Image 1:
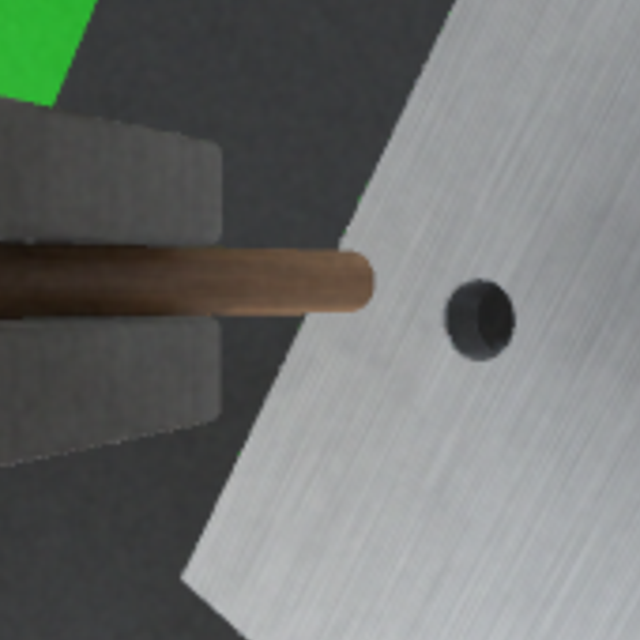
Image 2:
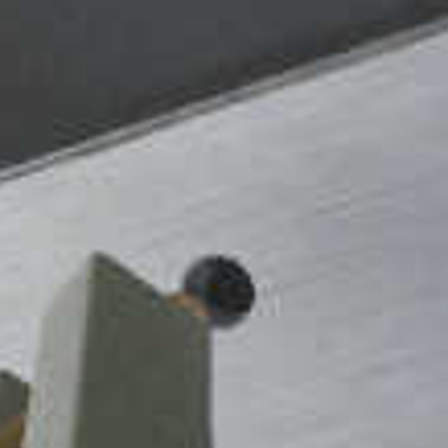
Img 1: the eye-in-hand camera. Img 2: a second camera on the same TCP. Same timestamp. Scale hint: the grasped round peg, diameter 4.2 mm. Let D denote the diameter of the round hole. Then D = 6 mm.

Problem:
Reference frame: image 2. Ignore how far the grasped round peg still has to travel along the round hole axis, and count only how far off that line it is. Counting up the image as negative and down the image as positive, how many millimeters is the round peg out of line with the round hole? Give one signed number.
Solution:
-2.3 mm
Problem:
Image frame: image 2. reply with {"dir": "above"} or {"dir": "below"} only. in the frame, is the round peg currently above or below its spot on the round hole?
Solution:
{"dir": "above"}
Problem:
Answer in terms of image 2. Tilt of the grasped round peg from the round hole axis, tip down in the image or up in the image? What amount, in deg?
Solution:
Hard to tell from this view: somewhere between 27.0 degrees up and 4.0 degrees down. A closer look or another angle would help.
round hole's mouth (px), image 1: (478, 319)
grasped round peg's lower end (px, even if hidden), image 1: (353, 281)
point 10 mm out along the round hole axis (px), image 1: (405, 321)
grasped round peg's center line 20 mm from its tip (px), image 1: (162, 281)
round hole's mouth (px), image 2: (217, 292)
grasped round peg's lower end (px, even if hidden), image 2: (181, 318)
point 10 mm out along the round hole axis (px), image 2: (183, 324)
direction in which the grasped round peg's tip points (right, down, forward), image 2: [0.29, -0.26, 0.92]
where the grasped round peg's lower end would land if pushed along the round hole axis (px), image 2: (238, 267)
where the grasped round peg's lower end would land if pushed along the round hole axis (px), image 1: (476, 281)
